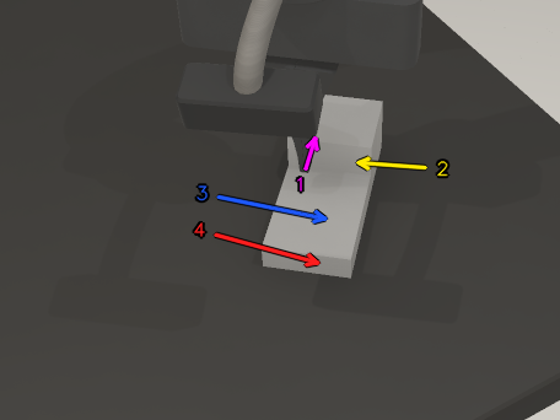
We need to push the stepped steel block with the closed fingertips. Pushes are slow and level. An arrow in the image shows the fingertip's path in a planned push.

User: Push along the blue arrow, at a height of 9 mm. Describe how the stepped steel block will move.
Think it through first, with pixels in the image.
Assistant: The push goes from [218, 197] to [324, 218].
In the image, it goes mostly right.
The center of mass is at [329, 171]. Projected to the push's height, it's at [329, 179].
The push's line passes below the center of mass.
Pushing right, below the center of mass, turns it counterclockwise.
Answer: It slides, and turns counterclockwise by about 30° (seen from above).
